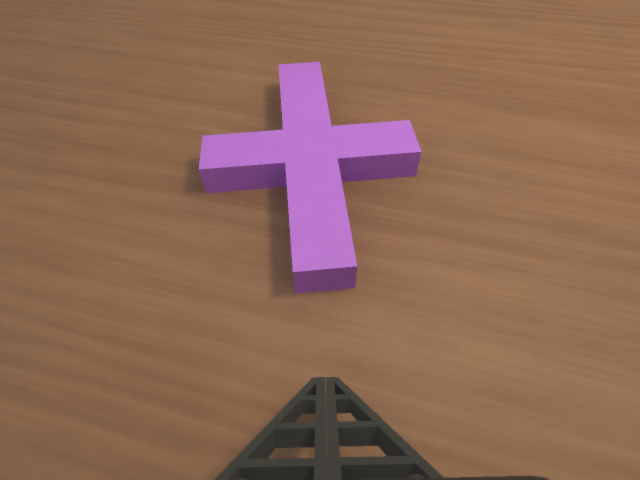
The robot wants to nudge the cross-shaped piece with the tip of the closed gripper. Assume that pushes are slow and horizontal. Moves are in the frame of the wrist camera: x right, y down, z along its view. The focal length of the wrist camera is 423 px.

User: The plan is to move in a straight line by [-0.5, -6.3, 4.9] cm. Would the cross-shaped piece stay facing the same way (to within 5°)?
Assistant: Yes.

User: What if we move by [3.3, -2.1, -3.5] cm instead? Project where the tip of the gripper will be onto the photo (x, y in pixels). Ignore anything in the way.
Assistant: [436, 352]

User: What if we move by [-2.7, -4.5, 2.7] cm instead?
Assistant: [262, 261]
